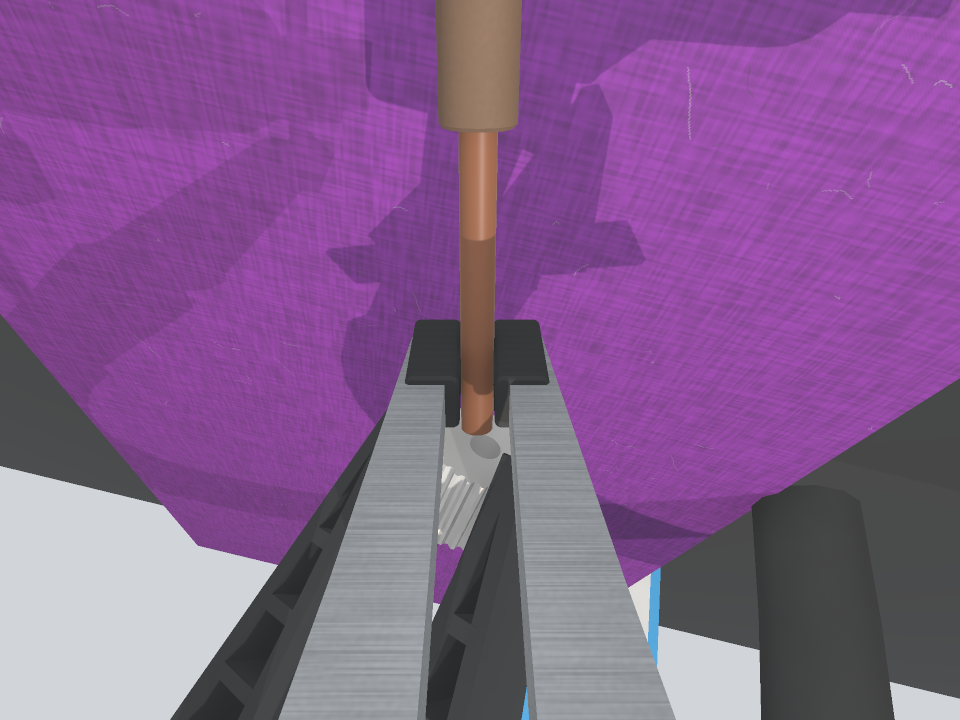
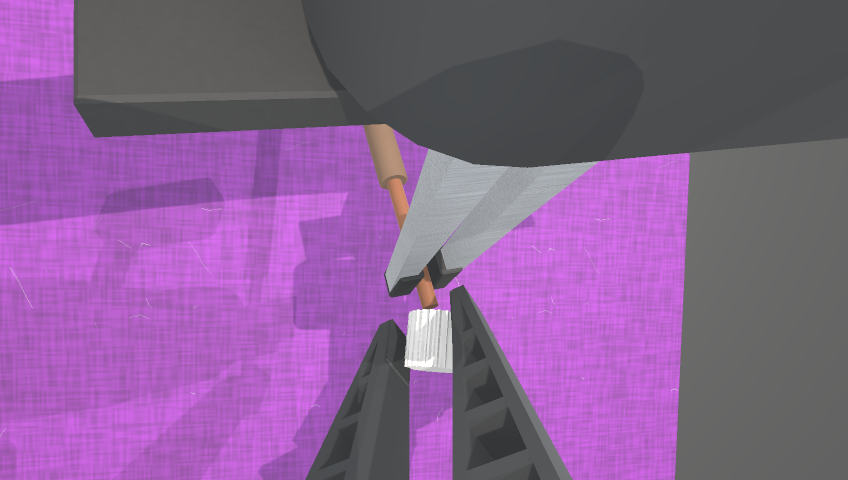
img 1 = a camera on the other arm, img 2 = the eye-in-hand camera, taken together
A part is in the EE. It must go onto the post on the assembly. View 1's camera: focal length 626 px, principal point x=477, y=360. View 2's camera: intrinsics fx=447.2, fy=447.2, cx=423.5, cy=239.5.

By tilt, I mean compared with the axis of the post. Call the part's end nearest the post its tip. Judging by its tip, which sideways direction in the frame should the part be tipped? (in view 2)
Left
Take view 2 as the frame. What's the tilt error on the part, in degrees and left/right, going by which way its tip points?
21° right
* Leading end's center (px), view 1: x=485, y=446
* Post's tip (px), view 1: x=476, y=426
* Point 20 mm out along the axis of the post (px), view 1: x=476, y=508
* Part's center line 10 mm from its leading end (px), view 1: x=468, y=480
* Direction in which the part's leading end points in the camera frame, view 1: [0.32, -0.76, -0.57]
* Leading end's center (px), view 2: x=438, y=315
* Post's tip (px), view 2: x=430, y=307
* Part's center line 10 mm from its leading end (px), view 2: x=436, y=344
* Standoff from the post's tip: 4 mm
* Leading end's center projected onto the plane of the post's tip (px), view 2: x=435, y=305
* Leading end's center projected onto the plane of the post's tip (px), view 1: x=485, y=429
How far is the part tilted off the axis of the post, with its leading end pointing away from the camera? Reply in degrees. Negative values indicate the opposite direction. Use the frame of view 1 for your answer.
-9
